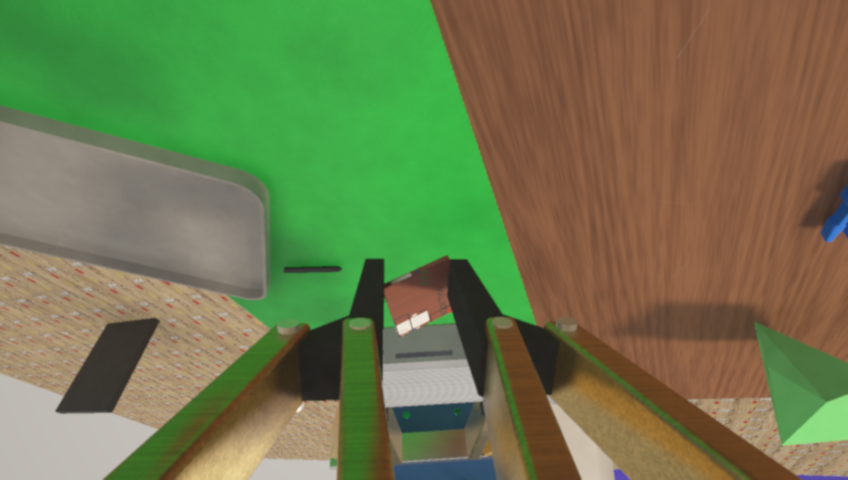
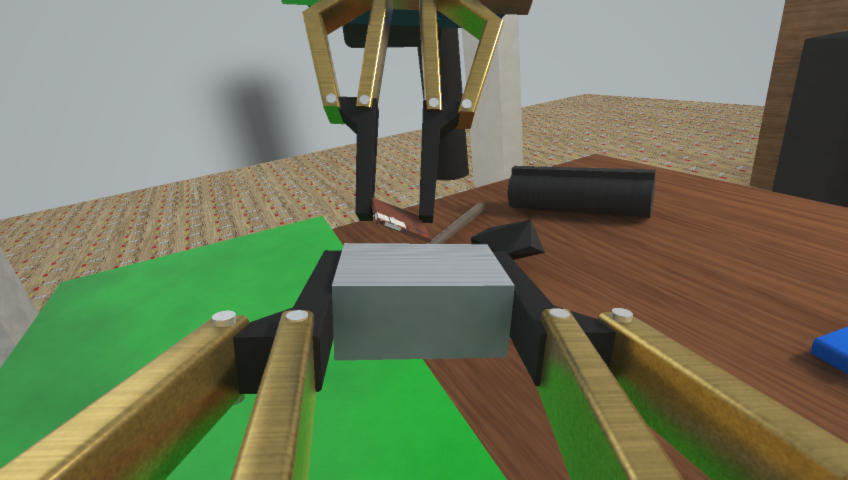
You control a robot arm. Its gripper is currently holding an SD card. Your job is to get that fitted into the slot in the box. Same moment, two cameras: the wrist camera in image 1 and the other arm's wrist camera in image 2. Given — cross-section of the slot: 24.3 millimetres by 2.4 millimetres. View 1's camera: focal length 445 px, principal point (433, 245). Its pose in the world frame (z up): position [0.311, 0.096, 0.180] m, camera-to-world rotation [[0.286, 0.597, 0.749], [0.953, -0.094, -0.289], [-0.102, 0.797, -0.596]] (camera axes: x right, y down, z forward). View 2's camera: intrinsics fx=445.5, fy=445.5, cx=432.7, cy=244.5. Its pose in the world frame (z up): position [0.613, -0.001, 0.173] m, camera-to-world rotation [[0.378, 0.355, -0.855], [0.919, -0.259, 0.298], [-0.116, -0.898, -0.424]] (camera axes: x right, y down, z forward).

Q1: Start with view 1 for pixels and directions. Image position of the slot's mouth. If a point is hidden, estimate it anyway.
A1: (424, 354)
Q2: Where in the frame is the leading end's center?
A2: (427, 321)
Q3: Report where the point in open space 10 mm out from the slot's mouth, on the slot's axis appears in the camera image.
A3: (423, 342)
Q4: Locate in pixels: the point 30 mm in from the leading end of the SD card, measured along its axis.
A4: (416, 275)
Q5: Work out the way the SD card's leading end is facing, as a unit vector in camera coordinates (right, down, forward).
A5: [0.11, 0.63, 0.77]
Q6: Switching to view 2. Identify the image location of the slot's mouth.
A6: (402, 257)
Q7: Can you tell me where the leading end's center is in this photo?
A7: (404, 231)
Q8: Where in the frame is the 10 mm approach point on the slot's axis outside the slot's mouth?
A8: (401, 248)
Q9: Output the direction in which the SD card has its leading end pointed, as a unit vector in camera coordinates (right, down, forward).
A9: [0.20, 0.36, -0.91]
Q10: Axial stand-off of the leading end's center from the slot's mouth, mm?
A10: 27.1 mm
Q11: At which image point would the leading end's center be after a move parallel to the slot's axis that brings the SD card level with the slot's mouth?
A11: (407, 253)
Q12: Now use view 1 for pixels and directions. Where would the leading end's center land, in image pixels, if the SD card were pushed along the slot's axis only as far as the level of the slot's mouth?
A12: (427, 357)
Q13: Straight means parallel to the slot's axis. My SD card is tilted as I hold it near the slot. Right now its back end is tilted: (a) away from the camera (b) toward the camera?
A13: b
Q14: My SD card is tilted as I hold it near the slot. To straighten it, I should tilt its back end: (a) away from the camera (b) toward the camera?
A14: a
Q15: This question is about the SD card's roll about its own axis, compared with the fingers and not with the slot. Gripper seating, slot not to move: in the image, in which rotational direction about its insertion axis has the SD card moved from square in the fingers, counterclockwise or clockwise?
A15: Counterclockwise
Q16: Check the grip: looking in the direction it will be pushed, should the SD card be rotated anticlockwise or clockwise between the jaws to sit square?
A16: It should be rotated clockwise between the jaws.
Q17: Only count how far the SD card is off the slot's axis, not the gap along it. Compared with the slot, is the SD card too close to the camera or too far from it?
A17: Too close
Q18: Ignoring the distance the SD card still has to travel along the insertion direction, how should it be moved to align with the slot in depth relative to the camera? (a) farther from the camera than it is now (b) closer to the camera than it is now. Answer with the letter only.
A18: a
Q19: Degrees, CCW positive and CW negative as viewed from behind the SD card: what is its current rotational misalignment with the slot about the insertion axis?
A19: 23°
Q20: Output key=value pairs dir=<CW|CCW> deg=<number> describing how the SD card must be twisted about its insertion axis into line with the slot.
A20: dir=CW deg=23
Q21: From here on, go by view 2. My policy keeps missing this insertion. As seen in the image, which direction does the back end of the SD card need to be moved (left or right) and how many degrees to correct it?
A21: Right, 6 degrees
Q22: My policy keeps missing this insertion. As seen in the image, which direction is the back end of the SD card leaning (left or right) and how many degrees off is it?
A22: Left, 6 degrees
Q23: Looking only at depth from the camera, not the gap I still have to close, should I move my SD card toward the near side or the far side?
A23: Toward the far side.
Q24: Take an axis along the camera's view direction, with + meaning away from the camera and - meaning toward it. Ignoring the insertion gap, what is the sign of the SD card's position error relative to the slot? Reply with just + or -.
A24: -
